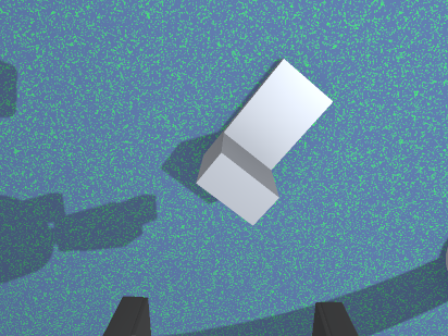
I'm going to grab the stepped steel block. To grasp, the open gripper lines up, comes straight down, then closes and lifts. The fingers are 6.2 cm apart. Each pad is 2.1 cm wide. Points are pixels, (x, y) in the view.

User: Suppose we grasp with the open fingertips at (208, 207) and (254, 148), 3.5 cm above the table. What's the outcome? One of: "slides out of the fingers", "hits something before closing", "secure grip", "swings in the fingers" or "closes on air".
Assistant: secure grip
